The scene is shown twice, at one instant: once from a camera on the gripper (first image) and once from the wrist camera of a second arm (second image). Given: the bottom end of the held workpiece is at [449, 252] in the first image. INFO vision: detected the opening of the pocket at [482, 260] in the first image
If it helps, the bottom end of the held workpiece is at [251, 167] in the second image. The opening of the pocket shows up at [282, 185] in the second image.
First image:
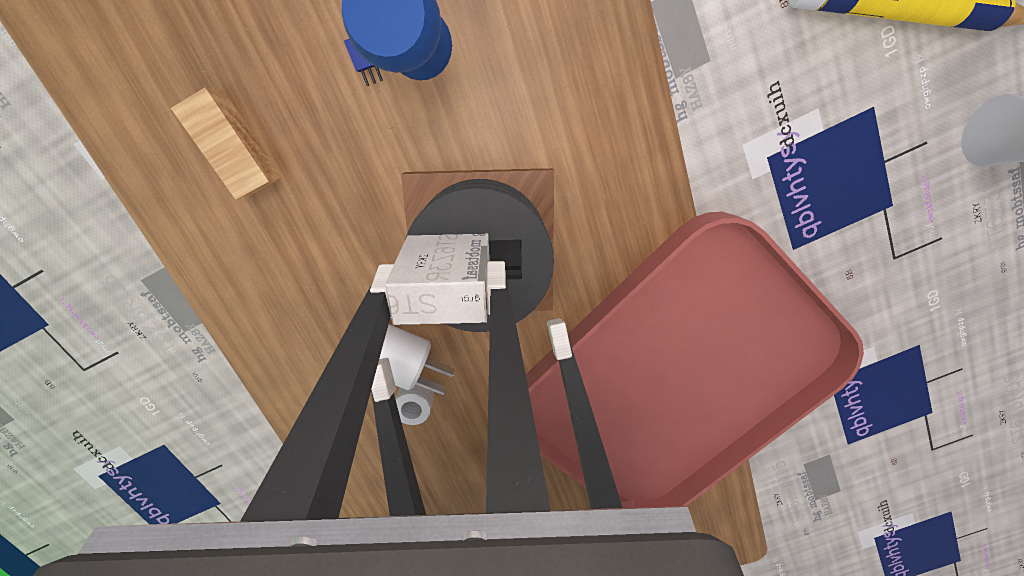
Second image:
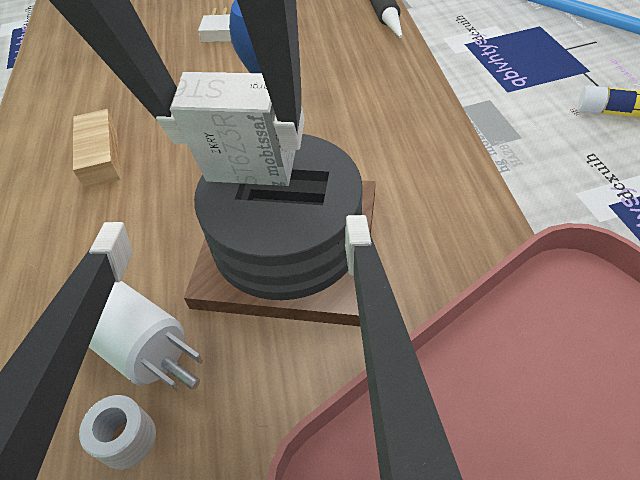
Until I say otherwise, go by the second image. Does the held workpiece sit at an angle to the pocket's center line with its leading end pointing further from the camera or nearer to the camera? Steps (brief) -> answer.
If it were straight, the held workpiece would be seen about 47° from end-on
It's seen about 39° from end-on
Its tail end leans 47 - 39 = 8° nearer to the camera, so its leading end points further from the camera
Answer: further
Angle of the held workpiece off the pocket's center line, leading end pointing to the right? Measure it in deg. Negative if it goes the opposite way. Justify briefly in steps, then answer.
Leading end at [251, 167]
30 mm back along its center line: [233, 117]
If it were straight, that would be at [237, 108]
The difference has a component of 5.4 px to the left
At about 2.74 px/mm, that's 5.4 / 2.74 = 2.0 mm
Its tail end leans asin(2.0 / 30) = 4° that way, so its leading end points to the right
Answer: 4
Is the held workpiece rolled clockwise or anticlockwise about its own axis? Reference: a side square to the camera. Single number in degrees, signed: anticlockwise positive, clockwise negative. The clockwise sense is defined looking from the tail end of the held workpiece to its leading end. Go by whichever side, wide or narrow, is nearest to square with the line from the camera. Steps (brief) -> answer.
Across its leading end, its midline runs from [213, 165] to [290, 169]
Square to the camera, that would run from [213, 180] to [289, 154]
So it's rolled about 27° clockwise
Answer: -27
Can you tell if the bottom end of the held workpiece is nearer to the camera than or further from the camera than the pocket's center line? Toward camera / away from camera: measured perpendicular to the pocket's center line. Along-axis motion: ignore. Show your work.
The second image: leading end at [251, 167], pocket at [282, 185]
The first image: leading end at [449, 252], pocket at [482, 260]
Let g be the gap along the axis, d the offset away from the second image's camera, and s the offset to the right in the second image
s ≈ -11.2 mm
In the second image it looks 9.5 mm out along the axis: 0.7 g + 0.71 d + 0.03 s = 9.5
In the first image it looks -1.8 mm out along the axis: 0.3 g - 0.83 d - 0.48 s = -1.8
Solving: g = 3.9 mm, d = 10.0 mm
Answer: further
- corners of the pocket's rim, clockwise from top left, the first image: [440, 241], [521, 239], [522, 279], [443, 281]
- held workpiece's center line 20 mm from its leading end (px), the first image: [444, 273]
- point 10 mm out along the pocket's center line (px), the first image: [481, 267]
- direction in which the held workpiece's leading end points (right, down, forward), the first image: [-0.01, -0.50, 0.87]
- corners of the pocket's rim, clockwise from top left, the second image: [245, 166], [329, 171], [323, 205], [234, 199]
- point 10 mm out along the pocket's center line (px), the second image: [279, 167]
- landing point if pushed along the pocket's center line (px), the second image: [252, 173]
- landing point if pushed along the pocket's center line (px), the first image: [450, 249]
